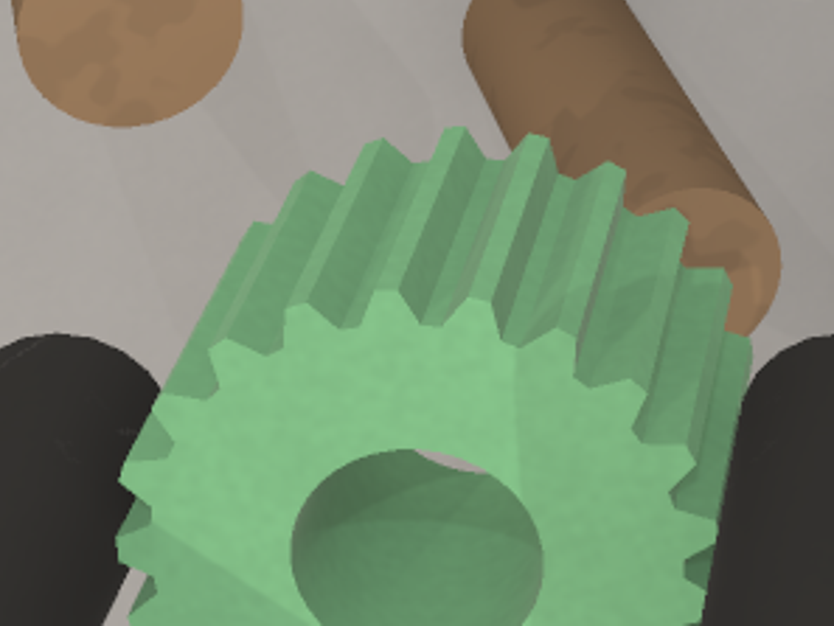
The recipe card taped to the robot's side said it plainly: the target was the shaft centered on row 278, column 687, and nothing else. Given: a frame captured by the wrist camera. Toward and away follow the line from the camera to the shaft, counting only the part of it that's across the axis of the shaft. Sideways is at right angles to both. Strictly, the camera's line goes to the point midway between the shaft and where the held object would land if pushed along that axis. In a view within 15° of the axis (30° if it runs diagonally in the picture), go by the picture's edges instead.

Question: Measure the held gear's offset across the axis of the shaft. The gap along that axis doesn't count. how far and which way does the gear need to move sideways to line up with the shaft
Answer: 11.6 mm right
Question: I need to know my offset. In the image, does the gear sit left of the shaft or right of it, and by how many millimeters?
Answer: Left of it, 11.6 mm
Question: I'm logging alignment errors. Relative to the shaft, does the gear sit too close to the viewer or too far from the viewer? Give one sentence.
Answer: It sits too close to the viewer.
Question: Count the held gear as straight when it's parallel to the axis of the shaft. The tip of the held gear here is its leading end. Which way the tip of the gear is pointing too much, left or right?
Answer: It points too much to the right.
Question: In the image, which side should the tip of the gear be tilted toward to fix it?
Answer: Left
